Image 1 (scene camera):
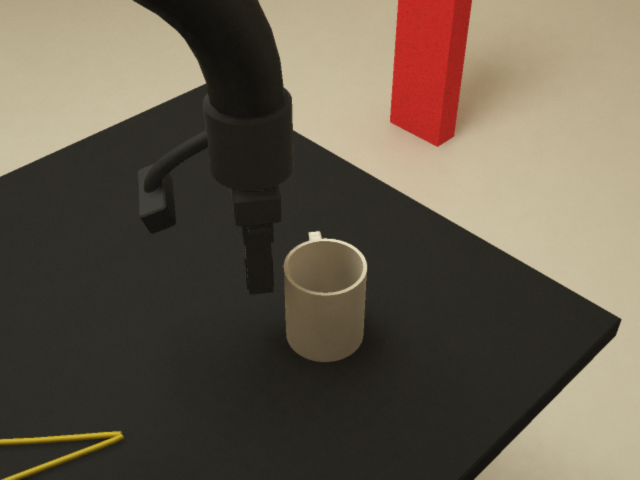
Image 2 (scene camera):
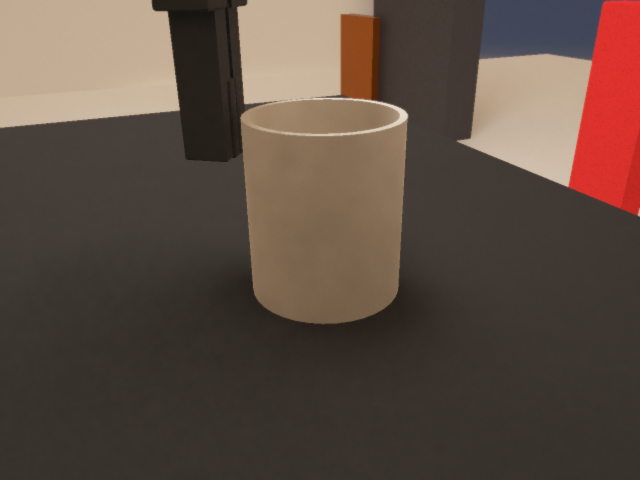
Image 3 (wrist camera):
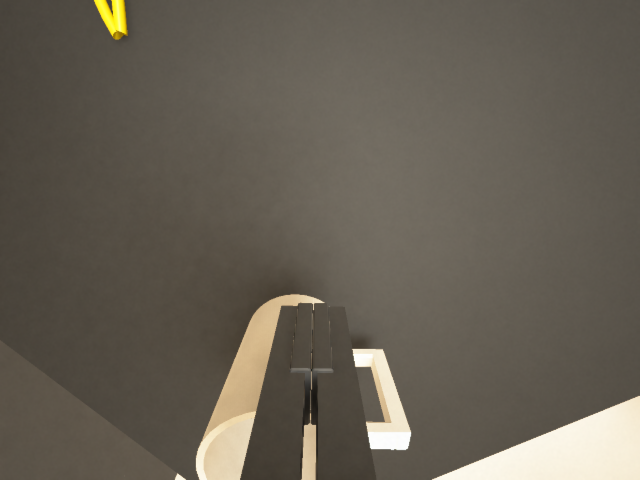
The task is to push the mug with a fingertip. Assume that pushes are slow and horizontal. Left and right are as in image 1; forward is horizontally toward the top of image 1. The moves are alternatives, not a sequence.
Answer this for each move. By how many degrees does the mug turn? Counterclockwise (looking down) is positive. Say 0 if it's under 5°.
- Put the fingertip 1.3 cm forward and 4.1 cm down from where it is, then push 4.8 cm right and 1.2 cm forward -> -15
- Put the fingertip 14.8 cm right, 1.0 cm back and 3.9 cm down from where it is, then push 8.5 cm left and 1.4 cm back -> -32
